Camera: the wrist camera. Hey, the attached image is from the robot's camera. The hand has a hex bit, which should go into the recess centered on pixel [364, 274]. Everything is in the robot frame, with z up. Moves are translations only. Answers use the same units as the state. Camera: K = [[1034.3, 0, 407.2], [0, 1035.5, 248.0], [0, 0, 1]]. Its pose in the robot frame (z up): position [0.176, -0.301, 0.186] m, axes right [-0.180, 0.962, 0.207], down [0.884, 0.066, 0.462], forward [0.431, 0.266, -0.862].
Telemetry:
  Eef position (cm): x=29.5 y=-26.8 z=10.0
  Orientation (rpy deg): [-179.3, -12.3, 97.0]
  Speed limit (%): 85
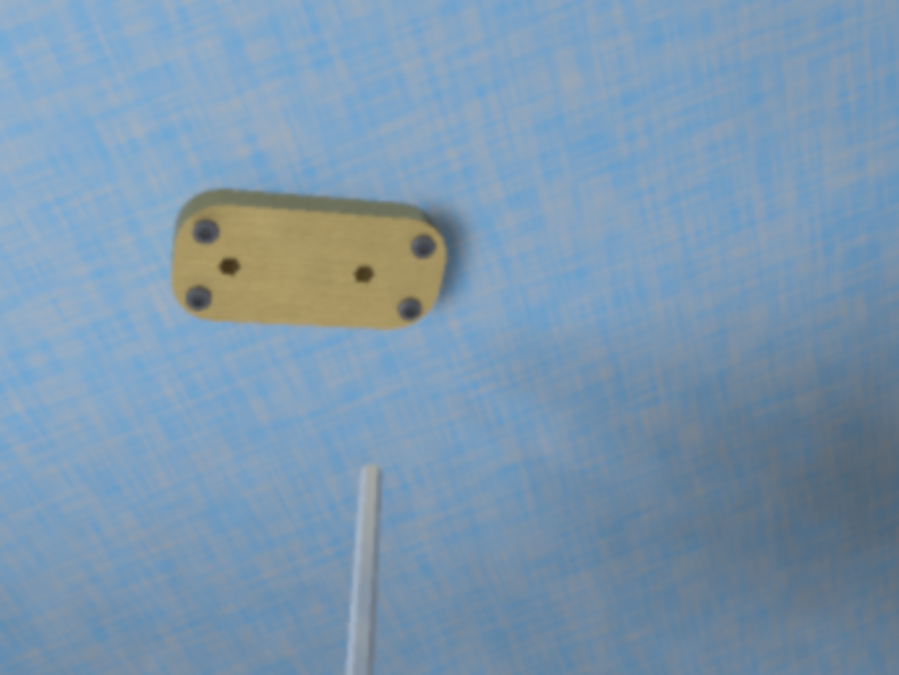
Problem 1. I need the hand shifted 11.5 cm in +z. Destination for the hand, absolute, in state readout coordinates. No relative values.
x=29.5 y=-26.8 z=21.5
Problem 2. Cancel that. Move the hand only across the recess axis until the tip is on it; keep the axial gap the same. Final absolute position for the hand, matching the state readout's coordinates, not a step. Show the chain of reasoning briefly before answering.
Now at x=29.5 y=-26.8 z=10.0
Move by x=-2.1 y=0.1 z=0.0
x: 29.5 - 2.1 = 27.4
y: -26.8 + 0.1 = -26.7
z: 10.0 + 0.0 = 10.0
Answer: x=27.4 y=-26.7 z=10.0
